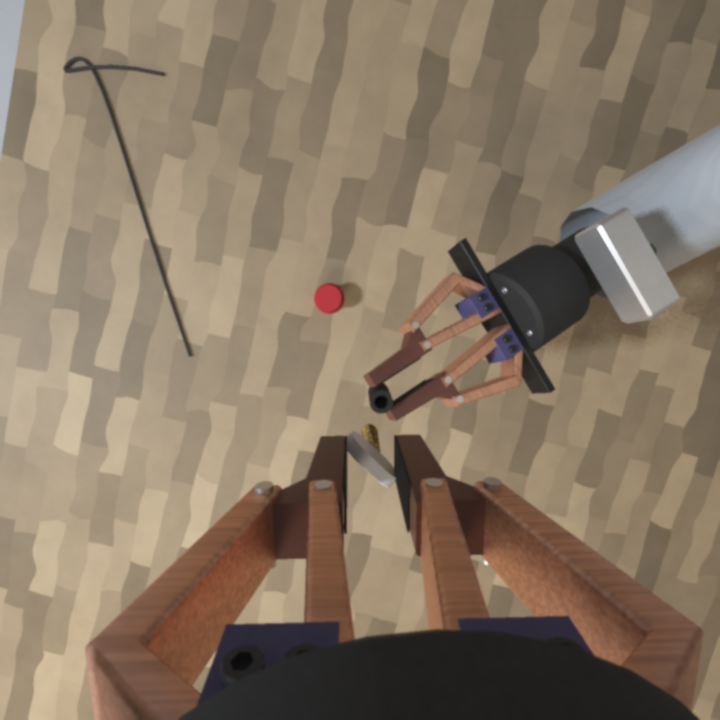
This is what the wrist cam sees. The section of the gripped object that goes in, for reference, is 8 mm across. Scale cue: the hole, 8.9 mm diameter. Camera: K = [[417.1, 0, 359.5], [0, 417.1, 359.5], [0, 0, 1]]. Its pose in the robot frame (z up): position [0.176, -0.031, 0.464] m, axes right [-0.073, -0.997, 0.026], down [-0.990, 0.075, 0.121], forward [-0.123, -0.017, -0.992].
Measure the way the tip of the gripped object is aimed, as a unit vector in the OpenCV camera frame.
[0.01, -0.08, 1.00]

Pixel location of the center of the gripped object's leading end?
(369, 432)

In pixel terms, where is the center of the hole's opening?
(381, 402)

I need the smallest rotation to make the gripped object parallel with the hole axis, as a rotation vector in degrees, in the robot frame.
[1, -3, 0]

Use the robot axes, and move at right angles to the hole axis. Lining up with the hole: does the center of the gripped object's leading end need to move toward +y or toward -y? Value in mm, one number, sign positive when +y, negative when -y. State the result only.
-9.5

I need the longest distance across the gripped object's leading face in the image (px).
17 px

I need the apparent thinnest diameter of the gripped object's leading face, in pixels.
16 px

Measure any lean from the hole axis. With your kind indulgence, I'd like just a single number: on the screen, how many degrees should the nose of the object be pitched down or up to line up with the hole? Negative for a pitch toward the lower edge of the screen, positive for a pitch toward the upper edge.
+3.3°

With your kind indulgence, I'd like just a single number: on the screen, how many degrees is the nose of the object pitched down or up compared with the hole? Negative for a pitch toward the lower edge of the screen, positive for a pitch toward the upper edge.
-3.3°

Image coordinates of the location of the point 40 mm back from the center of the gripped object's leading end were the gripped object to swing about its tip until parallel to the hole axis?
(372, 464)

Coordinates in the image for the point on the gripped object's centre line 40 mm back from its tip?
(371, 458)

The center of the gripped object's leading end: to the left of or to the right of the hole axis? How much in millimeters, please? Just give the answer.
Left, 9.6 mm

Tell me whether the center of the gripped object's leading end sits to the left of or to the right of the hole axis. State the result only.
Left

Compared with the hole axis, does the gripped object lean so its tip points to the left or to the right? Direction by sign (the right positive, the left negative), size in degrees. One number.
0.9

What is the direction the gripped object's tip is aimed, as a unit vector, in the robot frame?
[-0.05, -0.03, -1.00]

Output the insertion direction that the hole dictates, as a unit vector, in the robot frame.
[0.01, -0.02, -1.00]

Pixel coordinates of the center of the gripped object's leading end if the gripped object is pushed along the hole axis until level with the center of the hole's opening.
(365, 399)

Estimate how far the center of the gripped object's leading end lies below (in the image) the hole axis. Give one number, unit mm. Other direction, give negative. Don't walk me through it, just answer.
-2.0

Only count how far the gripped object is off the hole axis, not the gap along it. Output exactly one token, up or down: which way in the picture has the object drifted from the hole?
up
